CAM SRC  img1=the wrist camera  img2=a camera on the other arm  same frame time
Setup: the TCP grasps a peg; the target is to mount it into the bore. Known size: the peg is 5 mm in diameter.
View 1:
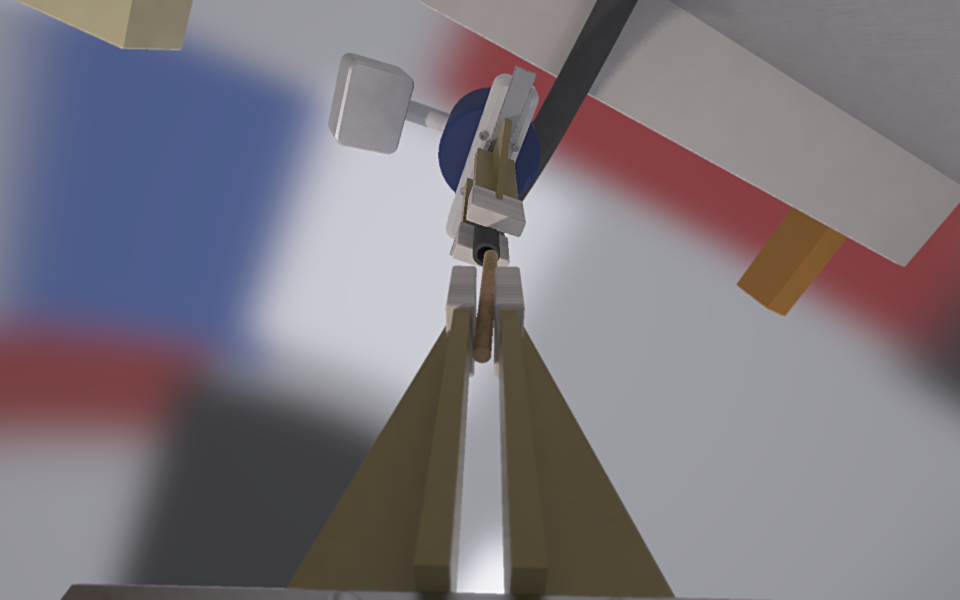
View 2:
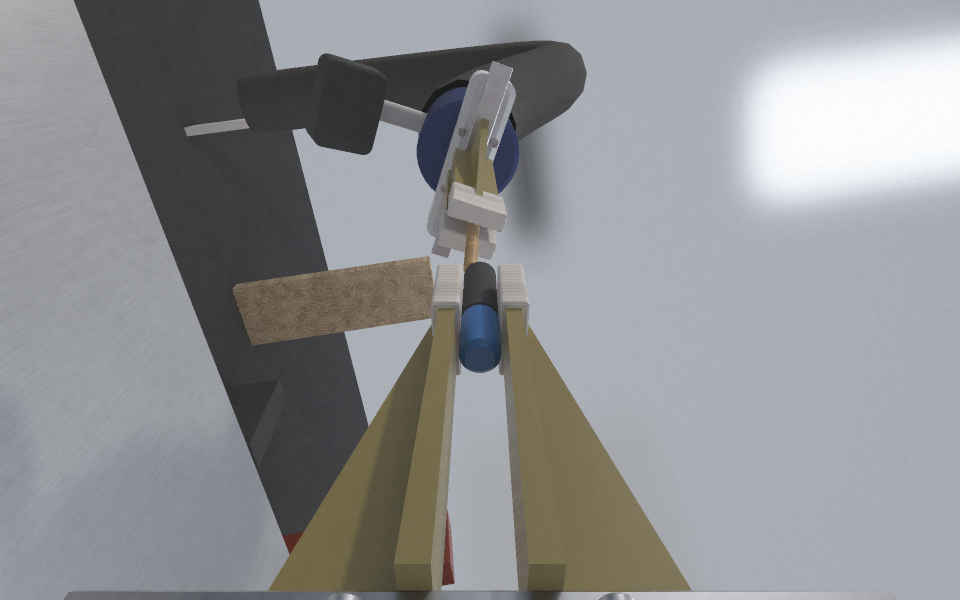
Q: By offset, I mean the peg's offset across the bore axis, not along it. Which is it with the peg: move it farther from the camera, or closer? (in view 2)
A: Move it closer to the camera, 0.9 mm.
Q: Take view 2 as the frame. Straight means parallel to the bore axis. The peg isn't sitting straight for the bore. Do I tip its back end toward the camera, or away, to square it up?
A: Away
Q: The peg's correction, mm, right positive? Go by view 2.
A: 3.2 mm
